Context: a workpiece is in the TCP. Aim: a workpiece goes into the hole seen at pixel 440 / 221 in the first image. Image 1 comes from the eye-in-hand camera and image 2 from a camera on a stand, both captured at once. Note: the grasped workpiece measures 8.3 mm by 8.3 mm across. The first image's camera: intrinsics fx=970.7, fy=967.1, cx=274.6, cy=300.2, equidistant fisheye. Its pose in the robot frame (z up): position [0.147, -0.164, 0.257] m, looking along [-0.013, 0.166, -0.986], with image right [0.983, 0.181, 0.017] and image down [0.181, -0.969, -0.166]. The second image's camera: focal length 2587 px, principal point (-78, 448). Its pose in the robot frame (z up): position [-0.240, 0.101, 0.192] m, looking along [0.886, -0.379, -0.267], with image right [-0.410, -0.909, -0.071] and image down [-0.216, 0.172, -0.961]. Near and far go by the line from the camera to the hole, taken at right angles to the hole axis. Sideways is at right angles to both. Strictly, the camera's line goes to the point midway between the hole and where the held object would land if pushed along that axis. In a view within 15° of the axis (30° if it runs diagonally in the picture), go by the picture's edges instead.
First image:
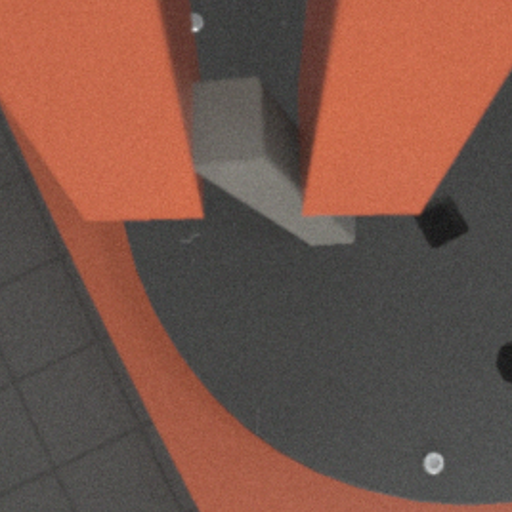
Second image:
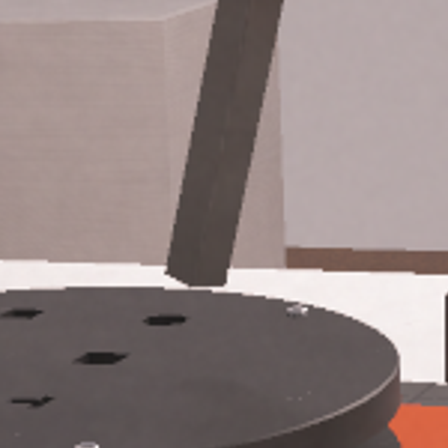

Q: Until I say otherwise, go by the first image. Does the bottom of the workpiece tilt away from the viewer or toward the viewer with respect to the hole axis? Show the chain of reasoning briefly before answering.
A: Bottom at (331, 220)
50 mm back along its center line: (273, 168)
If it were straight, that would be at (360, 120)
The difference has a component of 78.6 px toward the viewer
At about 7.69 px/mm, that's 78.6 / 7.69 = 10.2 mm
Its tail end leans asin(10.2 / 50) = 12° that way, so its bottom points away from the viewer
Final answer: Away

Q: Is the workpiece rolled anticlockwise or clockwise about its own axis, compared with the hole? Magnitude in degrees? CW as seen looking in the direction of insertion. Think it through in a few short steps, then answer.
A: Across its bottom, its midline runs from (307, 221) to (354, 219)
Matched to the hole, that would run from (310, 232) to (351, 208)
So it's rolled about 26° clockwise
Final answer: 26° clockwise

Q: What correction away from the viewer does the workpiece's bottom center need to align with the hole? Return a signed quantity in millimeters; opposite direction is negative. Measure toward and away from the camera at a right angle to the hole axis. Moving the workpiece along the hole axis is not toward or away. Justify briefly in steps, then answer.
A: The first image: bottom at (331, 220), hole at (440, 221)
The second image: bottom at (195, 279), hole at (100, 358)
Let g be the gap along the axis, d the offset away from the first image's camera, and s the offset to the right in the first image
s ≈ -17.7 mm
In the first image it looks -11.2 mm out along the axis: 0.31 g + 0.94 d + 0.15 s = -11.2
In the second image it looks 13.0 mm out along the axis: 0.97 g - 0.04 d + 0.23 s = 13.0
Solving: g = 17.0 mm, d = -14.7 mm
Final answer: 14.7

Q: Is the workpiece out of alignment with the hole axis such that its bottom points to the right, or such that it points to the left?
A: Right
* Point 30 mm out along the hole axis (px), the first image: (473, 176)
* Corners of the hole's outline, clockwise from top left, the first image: (410, 211), (448, 192), (470, 230), (432, 250)
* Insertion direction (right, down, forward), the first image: [-0.02, 0.17, 0.99]
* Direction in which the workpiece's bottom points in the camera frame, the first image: [0.20, 0.05, 0.98]
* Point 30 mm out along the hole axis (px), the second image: (92, 198)
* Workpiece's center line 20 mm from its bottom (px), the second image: (216, 171)
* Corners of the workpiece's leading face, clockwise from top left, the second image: (162, 273), (197, 270), (227, 285), (193, 289)
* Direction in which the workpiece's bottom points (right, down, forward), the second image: [-0.15, 0.92, 0.37]
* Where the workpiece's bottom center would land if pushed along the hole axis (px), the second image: (199, 373)
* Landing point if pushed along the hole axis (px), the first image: (324, 242)

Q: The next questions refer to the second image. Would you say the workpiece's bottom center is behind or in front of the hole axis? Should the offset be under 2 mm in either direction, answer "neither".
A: In front

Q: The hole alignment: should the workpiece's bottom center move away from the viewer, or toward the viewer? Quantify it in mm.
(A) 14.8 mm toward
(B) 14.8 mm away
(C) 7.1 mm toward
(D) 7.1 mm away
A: B

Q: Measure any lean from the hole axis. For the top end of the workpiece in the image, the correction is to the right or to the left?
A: left
